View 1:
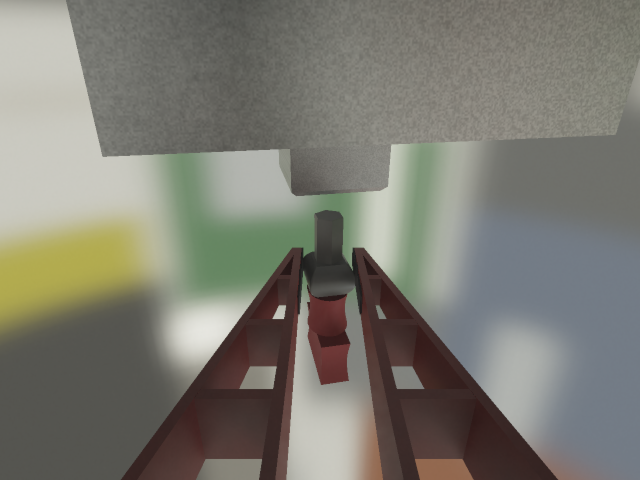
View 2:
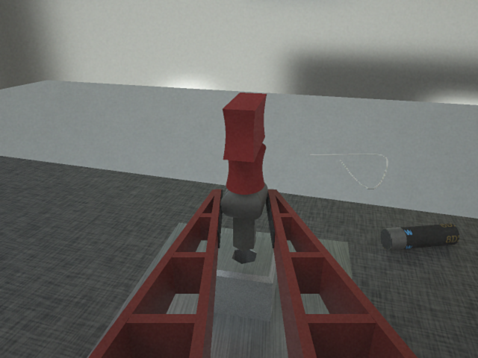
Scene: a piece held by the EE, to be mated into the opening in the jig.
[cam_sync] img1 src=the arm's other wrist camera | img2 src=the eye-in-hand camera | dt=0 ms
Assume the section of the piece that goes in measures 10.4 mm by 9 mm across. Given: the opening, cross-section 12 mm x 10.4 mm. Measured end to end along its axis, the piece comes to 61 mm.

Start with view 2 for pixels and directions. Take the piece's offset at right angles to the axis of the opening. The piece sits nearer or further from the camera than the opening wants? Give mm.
Nearer, 5 mm.
